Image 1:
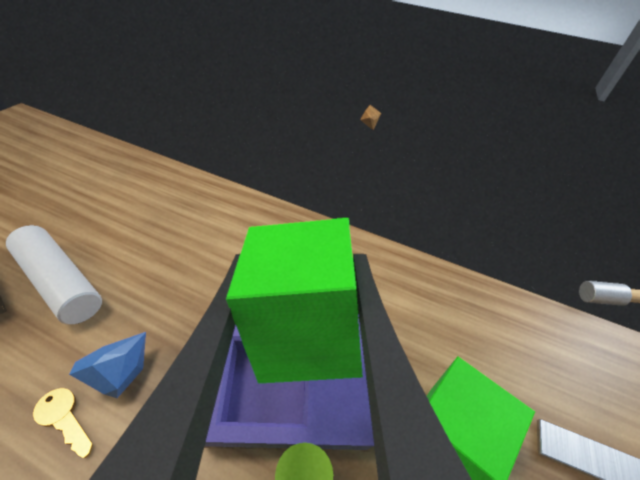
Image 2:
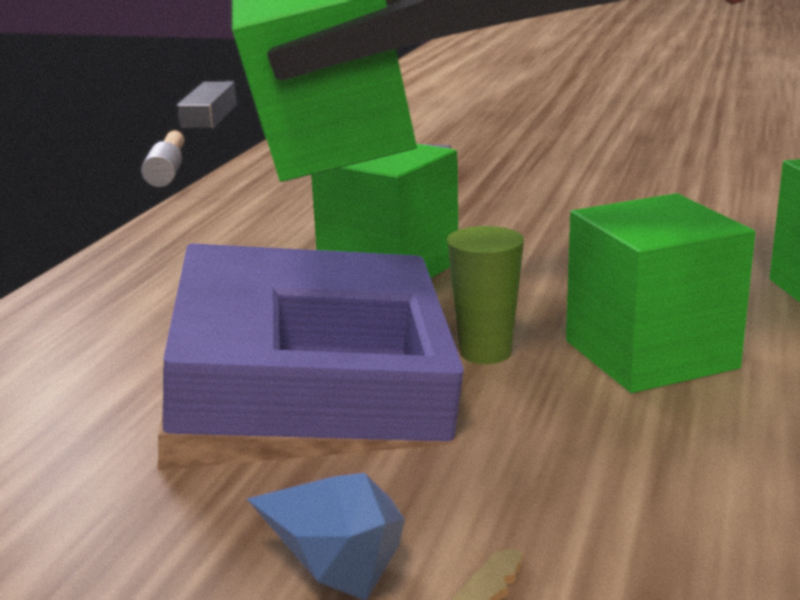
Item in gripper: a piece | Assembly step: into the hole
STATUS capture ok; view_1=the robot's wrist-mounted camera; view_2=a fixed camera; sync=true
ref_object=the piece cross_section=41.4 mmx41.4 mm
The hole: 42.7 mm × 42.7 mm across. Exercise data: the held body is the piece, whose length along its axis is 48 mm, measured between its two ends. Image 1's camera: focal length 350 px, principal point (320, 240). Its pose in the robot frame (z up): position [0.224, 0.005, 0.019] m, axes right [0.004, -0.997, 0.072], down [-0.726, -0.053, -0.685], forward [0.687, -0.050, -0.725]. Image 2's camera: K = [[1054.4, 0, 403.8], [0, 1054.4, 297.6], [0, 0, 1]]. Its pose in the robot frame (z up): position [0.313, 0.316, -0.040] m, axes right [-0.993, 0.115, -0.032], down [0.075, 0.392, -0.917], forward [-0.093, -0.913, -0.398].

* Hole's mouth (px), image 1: (266, 378)
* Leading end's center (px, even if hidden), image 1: (311, 338)
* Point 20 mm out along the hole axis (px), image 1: (264, 368)
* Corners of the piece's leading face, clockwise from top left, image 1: (272, 308), (354, 302), (361, 377), (260, 383)
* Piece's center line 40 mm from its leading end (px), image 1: (297, 269)
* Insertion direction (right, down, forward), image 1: [-0.07, 0.58, 0.81]
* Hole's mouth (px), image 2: (349, 319)
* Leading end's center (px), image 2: (342, 136)
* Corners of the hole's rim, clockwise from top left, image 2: (278, 289), (409, 295), (427, 352), (279, 346)
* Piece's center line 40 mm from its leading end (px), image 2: (310, 12)
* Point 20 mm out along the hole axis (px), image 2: (354, 258)
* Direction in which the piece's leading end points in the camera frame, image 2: [0.20, 0.80, 0.57]
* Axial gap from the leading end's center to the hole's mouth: 51.7 mm
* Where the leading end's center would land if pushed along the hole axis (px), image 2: (330, 291)
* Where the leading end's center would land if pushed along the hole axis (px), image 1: (306, 371)
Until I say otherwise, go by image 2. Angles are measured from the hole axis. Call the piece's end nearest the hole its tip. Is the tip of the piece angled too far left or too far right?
Too far right
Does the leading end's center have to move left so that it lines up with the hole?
No
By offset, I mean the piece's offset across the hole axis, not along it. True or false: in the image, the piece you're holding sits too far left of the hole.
True
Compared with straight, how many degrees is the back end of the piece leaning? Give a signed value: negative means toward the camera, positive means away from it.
-13°
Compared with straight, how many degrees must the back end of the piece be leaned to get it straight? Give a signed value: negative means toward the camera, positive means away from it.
+13°
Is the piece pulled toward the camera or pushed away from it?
pushed
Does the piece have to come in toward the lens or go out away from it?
in
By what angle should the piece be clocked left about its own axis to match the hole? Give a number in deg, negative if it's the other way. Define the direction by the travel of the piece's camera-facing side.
1
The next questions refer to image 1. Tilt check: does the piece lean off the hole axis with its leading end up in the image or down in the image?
Down
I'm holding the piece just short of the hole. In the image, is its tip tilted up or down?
Down
